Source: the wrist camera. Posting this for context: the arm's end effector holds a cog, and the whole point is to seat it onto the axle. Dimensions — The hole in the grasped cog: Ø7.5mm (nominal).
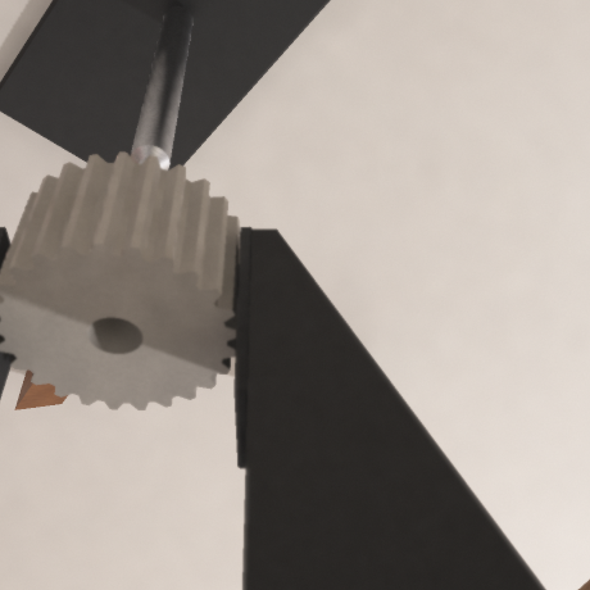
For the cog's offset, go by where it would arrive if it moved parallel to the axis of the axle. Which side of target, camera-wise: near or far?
Near.
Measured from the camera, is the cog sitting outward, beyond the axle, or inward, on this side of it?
Inward
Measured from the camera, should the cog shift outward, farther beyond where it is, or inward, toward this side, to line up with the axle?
Outward
